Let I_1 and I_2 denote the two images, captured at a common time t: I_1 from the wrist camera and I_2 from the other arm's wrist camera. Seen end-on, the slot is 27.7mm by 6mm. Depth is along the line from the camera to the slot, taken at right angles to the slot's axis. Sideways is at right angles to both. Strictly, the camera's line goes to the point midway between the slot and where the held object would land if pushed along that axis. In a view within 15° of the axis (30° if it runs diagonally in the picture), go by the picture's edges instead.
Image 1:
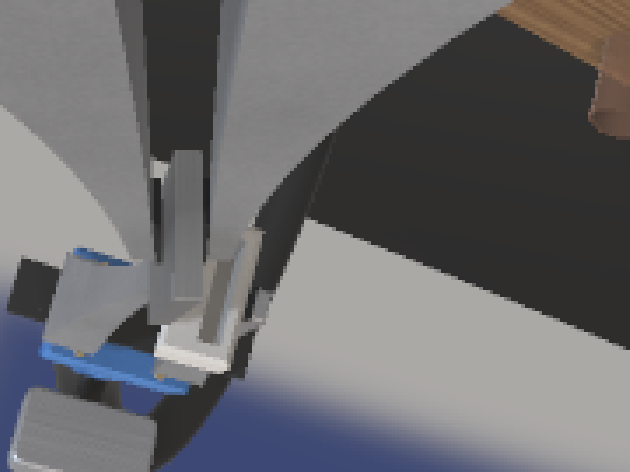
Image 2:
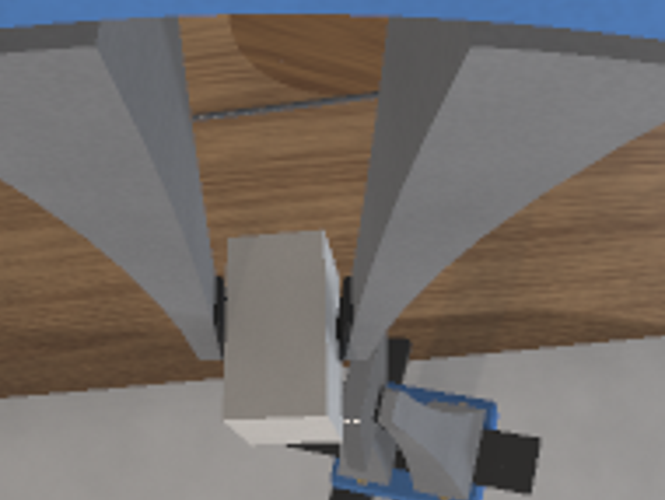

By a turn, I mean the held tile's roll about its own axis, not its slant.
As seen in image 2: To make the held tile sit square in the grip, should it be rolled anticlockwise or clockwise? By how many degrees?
0°
